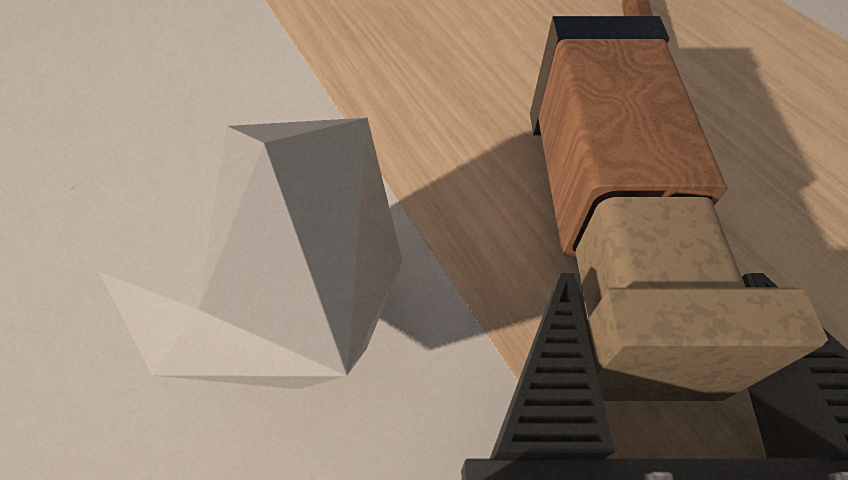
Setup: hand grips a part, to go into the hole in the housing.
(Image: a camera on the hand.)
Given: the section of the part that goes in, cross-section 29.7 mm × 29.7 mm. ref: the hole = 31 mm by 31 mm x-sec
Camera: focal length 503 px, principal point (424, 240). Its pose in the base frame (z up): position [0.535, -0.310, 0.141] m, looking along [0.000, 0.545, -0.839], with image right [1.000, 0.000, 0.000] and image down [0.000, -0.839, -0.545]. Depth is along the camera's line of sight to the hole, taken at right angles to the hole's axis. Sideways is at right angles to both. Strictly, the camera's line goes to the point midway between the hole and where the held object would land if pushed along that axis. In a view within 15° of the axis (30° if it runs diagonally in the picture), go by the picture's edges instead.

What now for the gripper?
It's lined up and straight, so slide it straight in.
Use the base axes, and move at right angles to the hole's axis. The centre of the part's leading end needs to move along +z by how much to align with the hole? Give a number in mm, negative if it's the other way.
0
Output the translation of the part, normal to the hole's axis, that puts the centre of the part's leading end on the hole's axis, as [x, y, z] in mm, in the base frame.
[0.0, 0.0, -0.3]
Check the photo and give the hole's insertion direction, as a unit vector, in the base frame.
[0.00, 1.00, 0.00]
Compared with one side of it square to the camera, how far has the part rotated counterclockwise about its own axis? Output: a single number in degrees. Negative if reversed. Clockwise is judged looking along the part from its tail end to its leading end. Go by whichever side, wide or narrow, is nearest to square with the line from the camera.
-27
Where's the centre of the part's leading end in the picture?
(639, 229)
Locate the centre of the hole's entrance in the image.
(637, 225)
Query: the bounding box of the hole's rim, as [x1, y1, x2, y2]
[568, 190, 719, 254]
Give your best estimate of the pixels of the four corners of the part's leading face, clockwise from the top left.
(601, 196), (718, 196), (670, 257), (572, 257)
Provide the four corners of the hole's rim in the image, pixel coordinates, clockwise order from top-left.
(598, 190), (719, 190), (669, 254), (568, 254)
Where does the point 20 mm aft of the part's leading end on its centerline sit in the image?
(657, 294)
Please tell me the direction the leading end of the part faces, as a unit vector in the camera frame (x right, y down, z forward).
[0.00, -0.84, 0.54]
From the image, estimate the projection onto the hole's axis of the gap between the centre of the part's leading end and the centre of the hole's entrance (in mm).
2
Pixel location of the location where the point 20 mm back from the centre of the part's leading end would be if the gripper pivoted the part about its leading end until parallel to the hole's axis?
(657, 294)
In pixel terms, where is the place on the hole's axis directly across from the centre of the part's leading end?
(638, 230)
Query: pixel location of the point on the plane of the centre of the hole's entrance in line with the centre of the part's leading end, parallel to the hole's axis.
(637, 224)
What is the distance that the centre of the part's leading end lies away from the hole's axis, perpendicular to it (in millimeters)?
0
